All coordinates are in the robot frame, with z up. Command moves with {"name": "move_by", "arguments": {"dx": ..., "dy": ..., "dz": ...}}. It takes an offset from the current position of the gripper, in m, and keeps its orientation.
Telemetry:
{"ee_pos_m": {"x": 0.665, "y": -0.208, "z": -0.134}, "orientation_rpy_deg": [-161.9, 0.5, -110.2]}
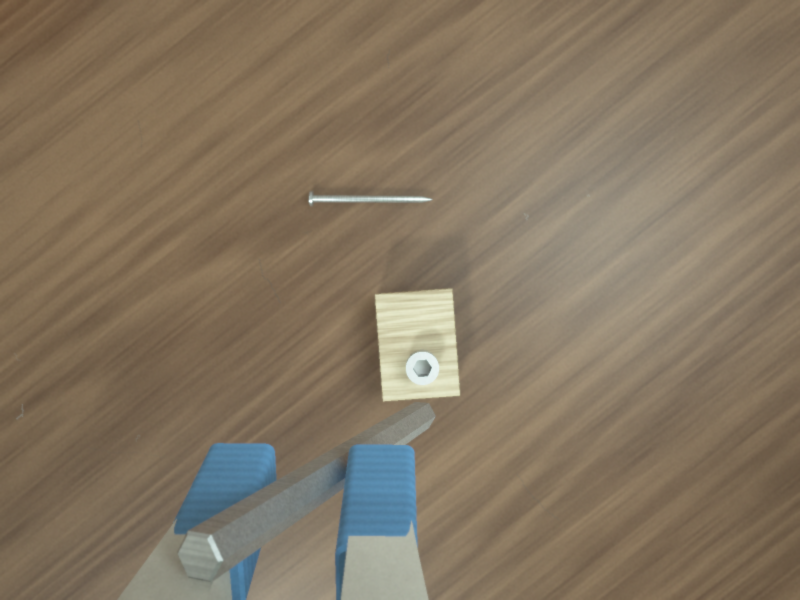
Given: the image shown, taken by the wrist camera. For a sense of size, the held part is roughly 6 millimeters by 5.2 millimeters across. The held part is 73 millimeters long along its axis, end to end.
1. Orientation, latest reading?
[-161.9, 0.5, -110.2]

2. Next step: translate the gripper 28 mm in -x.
{"name": "move_by", "arguments": {"dx": -0.028, "dy": 0.000, "dz": 0.000}}
